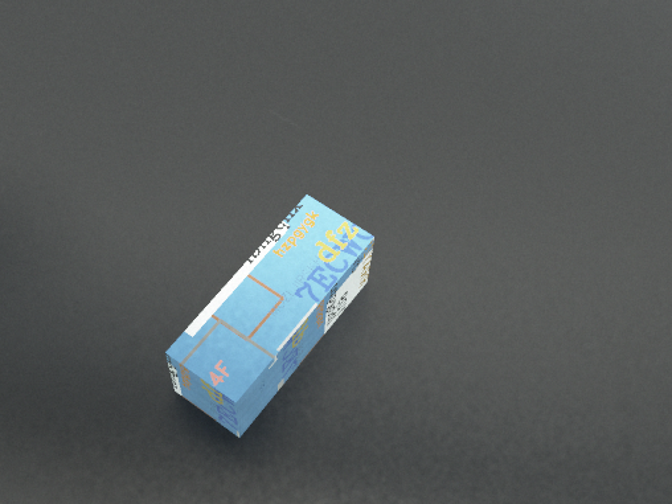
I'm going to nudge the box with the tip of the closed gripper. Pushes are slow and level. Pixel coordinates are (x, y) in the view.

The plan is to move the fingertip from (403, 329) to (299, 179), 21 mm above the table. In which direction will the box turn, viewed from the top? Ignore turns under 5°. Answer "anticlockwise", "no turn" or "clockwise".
anticlockwise
